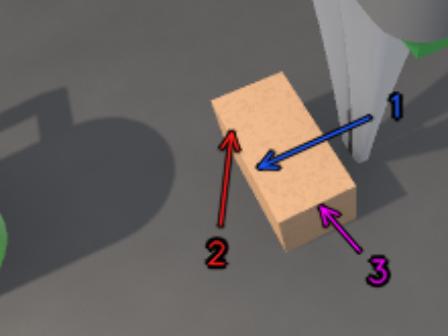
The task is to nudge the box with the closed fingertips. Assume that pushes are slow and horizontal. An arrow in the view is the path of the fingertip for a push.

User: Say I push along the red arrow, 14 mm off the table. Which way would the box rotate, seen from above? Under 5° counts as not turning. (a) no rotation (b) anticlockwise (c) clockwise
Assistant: c
